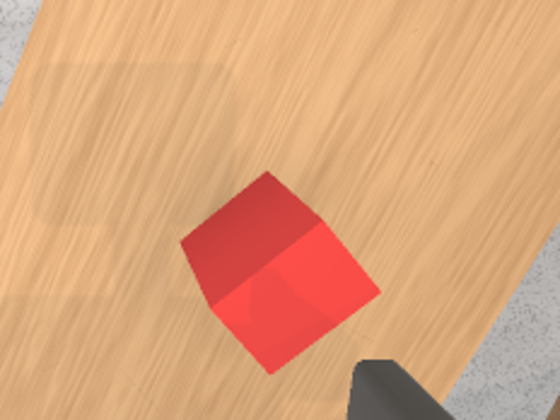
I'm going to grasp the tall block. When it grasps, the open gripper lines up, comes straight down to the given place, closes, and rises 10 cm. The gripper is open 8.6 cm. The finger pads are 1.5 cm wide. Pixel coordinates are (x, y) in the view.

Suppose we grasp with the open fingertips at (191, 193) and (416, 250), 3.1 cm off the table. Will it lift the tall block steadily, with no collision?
No.
